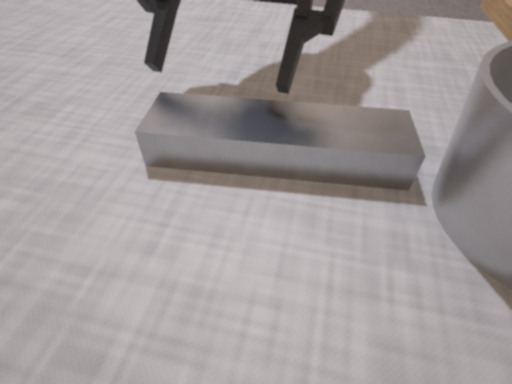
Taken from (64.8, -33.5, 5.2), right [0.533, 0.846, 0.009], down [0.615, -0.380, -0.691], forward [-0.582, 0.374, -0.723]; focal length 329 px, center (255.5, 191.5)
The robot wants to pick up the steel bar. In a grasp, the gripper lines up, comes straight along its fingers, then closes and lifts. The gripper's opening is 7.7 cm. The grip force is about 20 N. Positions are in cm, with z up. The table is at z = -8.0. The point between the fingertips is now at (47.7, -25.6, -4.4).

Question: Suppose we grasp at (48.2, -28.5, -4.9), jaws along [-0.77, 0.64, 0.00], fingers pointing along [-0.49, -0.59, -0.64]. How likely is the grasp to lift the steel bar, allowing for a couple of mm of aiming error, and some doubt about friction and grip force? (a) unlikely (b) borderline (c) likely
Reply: a
